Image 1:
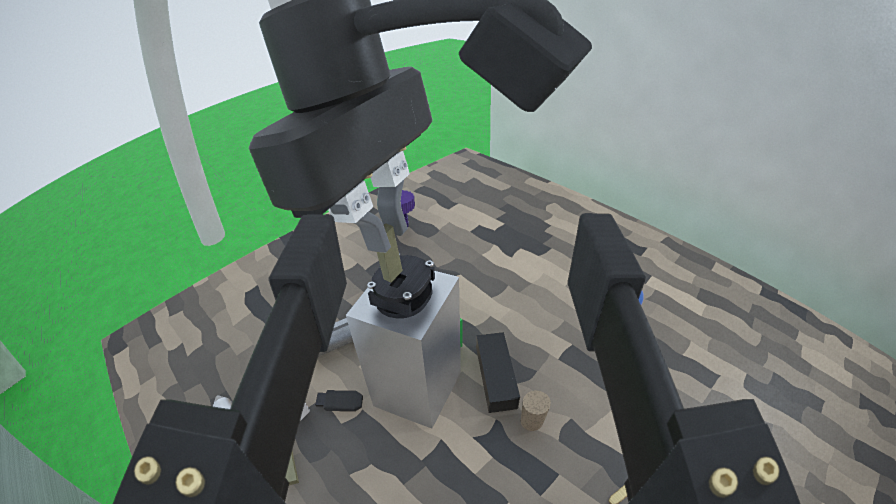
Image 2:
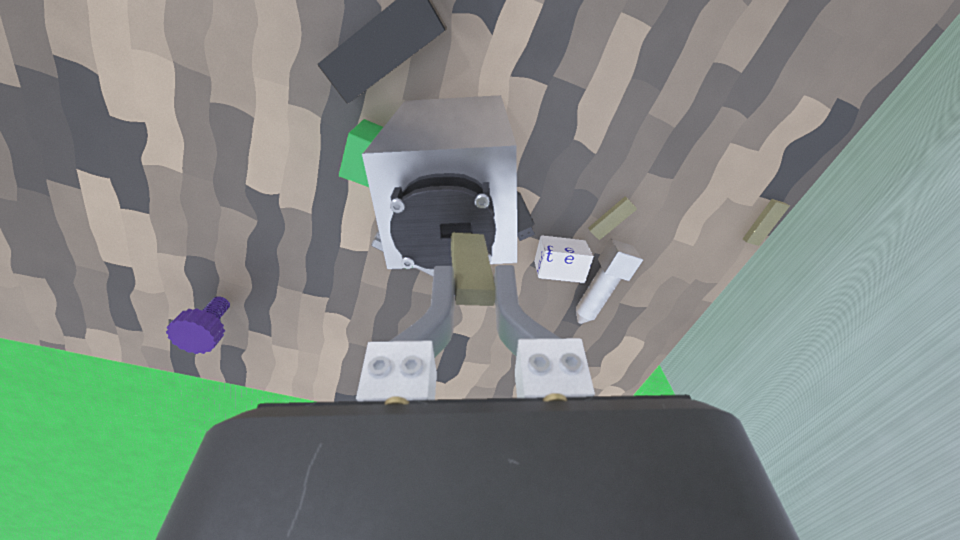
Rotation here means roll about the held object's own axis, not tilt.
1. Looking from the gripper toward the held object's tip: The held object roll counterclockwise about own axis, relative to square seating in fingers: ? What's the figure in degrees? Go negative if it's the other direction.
-7
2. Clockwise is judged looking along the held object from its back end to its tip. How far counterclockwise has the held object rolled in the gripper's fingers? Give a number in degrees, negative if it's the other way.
-7
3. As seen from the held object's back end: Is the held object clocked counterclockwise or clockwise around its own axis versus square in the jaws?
Clockwise
